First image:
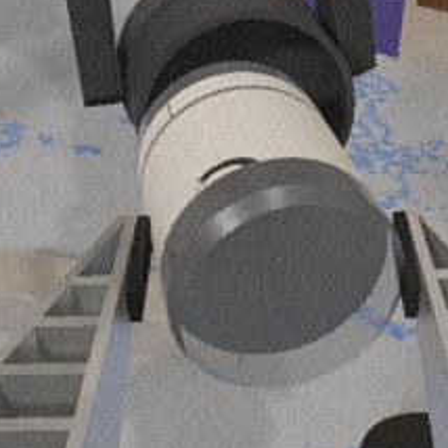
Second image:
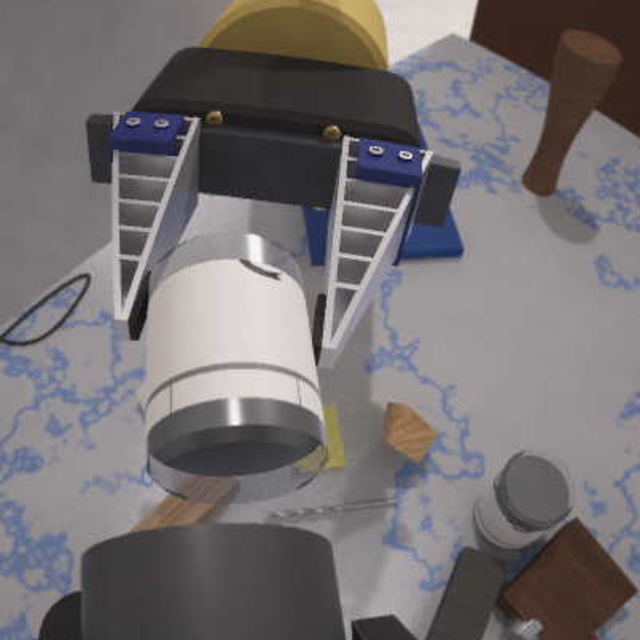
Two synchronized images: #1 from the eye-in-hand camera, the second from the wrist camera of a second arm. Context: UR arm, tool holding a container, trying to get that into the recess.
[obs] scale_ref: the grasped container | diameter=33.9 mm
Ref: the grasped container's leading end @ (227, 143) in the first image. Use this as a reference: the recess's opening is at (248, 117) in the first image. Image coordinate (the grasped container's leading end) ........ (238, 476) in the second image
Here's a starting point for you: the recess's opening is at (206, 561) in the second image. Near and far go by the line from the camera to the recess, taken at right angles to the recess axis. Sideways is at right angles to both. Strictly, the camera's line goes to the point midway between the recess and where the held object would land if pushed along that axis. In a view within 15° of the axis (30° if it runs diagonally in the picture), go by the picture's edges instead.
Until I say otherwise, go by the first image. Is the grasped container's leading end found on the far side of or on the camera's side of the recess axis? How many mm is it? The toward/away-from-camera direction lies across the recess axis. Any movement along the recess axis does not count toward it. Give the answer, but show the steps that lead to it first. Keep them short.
The first image: leading end at (227, 143), recess at (248, 117)
The second image: leading end at (238, 476), recess at (206, 561)
Let g be the gap along the axis, d the offset away from the first image's camera, and s the offset to the right in the first image
s ≈ -5.7 mm
In the first image it looks 2.7 mm out along the axis: 0.47 g + 0.88 d + 0.03 s = 2.7
In the second image it looks 15.2 mm out along the axis: 0.97 g - 0.24 d + 0.08 s = 15.2
Solving: g = 15.0 mm, d = -4.7 mm
Answer: Camera's side, 4.7 mm
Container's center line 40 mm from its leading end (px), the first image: (280, 270)
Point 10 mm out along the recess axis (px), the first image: (259, 139)
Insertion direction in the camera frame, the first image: [-0.22, -0.41, 0.89]
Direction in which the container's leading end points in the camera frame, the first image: [-0.22, -0.41, 0.88]
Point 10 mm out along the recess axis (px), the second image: (203, 509)
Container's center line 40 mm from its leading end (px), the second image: (226, 304)
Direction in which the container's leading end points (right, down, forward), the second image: [0.13, 0.85, -0.51]
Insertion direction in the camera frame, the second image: [0.13, 0.85, -0.50]
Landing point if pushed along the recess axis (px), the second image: (246, 555)
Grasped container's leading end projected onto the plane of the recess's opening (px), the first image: (213, 109)
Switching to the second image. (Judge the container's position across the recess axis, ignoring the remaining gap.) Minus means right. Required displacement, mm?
7.0 mm
